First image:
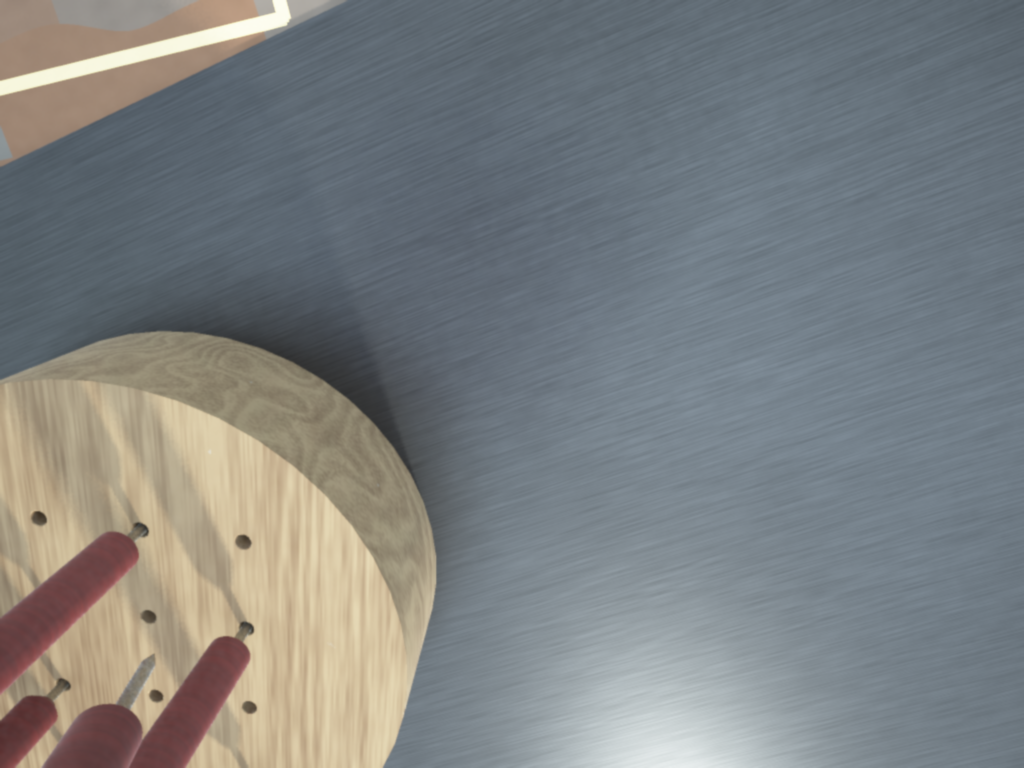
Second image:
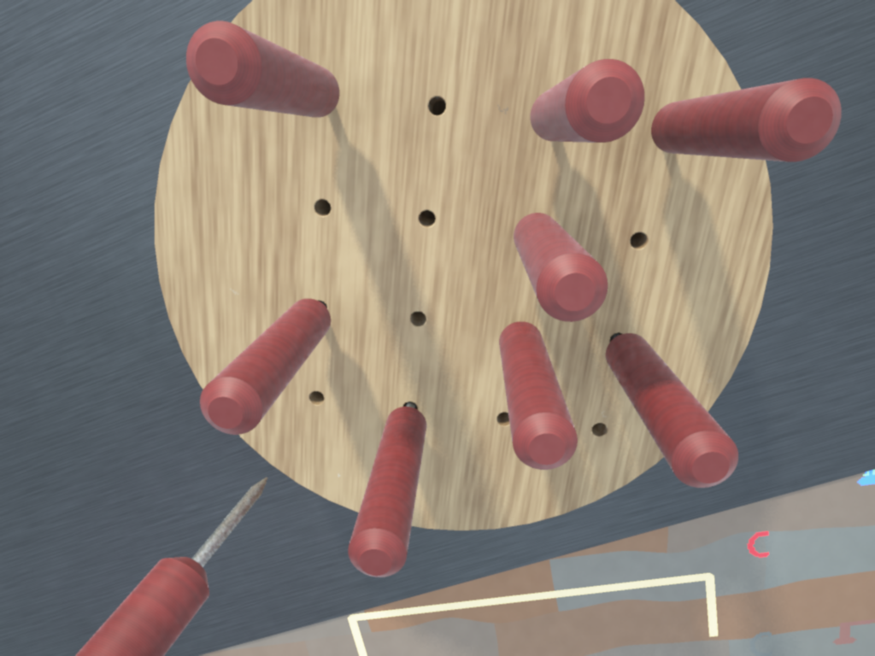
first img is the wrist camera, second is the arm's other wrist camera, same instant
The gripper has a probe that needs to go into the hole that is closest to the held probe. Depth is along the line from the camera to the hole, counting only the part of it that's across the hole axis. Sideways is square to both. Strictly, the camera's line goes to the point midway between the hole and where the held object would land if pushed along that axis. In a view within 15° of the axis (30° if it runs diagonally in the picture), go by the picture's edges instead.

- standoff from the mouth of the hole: 33 mm
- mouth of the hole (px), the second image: [316, 398]
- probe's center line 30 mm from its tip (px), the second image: [136, 637]
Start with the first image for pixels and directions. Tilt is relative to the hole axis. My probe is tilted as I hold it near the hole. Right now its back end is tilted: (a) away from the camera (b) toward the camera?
b
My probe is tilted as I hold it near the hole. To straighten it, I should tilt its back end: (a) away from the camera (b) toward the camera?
a
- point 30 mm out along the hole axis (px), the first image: [162, 641]
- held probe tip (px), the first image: [154, 654]
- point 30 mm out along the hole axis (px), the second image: [273, 470]
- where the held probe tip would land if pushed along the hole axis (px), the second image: [315, 397]
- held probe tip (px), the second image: [266, 477]
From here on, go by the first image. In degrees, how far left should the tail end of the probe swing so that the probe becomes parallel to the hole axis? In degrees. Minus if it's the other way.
+5
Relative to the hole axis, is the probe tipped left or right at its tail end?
right
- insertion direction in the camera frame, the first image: [0.06, -0.31, 0.95]
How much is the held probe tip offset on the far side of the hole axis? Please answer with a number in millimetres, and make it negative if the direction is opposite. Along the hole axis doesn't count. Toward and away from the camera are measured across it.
0
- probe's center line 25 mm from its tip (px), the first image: [93, 755]
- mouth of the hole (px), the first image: [242, 542]
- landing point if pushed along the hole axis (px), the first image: [243, 543]
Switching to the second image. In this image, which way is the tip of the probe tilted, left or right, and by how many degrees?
Right, 7 degrees
